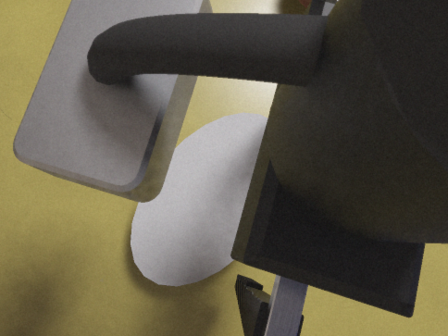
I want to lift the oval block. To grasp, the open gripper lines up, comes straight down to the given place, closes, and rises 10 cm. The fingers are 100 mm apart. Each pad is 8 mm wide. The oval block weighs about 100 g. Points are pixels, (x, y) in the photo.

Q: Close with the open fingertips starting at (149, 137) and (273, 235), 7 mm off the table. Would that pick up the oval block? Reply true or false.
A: true
